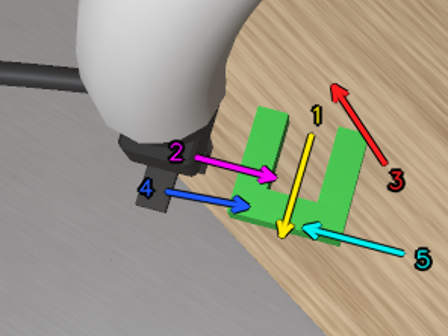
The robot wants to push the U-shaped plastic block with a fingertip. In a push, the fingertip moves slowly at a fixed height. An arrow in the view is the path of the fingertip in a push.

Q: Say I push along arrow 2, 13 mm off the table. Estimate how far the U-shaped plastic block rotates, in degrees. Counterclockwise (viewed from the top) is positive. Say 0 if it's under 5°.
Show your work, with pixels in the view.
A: The push goes from (197, 157) to (273, 177).
In the view, it goes mostly right.
The center of mass is at (297, 183).
The push's line passes through the center of mass.
Pushing right, through the center of mass, slides it with almost no turn.
Answer: 0
